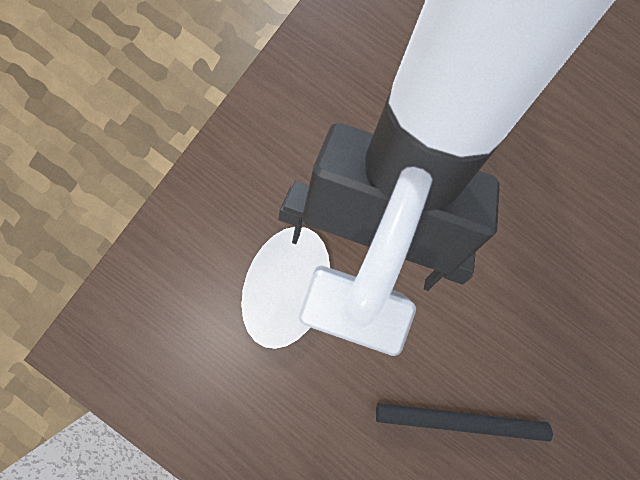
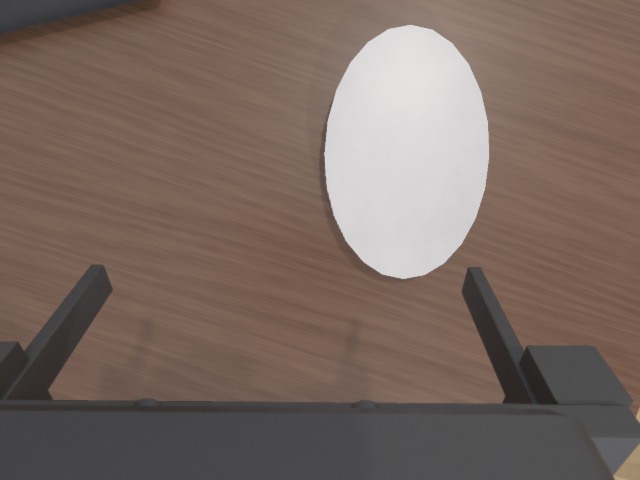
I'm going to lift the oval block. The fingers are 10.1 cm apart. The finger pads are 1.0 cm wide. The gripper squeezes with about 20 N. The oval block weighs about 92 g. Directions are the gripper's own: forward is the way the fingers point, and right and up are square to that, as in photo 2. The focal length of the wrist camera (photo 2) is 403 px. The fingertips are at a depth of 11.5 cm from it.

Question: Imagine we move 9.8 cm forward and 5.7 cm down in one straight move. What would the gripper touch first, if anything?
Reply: The oval block

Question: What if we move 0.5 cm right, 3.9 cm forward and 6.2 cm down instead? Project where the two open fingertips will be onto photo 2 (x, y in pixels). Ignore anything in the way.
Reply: [197, 327] and [421, 329]

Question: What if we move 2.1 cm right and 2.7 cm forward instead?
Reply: [205, 227] and [503, 229]

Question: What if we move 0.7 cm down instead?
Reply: [115, 295] and [459, 297]

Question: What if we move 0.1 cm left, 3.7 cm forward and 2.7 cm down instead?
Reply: [167, 270] and [420, 272]

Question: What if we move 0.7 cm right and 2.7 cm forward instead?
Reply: [164, 226] and [461, 228]

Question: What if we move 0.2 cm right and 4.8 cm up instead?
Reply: [51, 104] and [517, 107]

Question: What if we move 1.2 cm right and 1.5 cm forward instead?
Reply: [168, 246] and [488, 248]

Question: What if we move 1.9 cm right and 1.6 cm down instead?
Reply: [186, 319] and [516, 321]
